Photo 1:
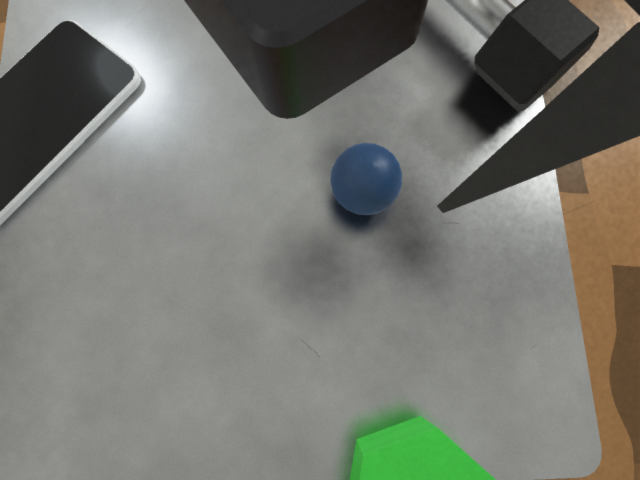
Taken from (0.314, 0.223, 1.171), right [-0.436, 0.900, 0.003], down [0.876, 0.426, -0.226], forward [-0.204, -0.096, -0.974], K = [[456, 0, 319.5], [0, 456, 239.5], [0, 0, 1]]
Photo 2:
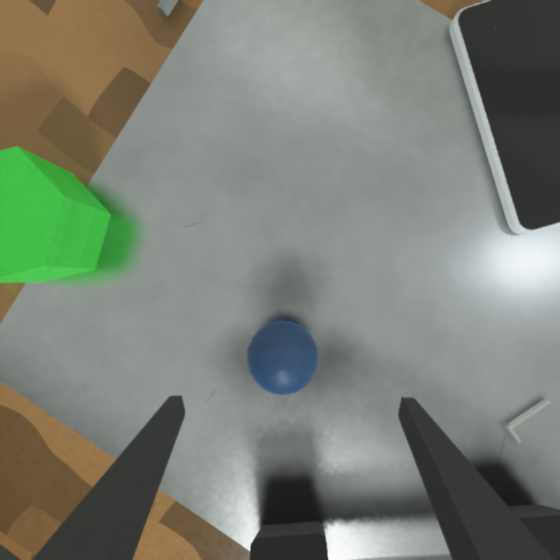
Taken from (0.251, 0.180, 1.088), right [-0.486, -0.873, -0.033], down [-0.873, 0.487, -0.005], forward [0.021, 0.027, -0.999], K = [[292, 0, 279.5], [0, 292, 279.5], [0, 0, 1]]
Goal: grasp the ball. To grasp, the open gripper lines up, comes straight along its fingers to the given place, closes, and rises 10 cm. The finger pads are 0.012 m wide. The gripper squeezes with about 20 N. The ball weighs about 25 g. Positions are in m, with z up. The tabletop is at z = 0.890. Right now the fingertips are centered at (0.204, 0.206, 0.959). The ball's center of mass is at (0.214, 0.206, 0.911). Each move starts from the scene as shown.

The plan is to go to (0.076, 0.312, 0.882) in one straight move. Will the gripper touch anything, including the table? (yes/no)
yes

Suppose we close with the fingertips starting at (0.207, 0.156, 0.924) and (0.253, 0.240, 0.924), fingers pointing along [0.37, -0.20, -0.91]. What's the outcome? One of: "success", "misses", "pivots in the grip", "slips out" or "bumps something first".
slips out

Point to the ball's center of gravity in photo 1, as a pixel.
(366, 179)

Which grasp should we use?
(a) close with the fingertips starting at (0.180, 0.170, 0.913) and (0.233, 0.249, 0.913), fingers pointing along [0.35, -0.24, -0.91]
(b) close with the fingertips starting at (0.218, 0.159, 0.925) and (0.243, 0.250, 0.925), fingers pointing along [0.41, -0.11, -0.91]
(a)

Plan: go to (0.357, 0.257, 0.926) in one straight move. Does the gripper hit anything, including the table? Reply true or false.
true

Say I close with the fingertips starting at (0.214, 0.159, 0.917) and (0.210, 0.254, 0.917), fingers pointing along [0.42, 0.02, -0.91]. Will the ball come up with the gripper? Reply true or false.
true
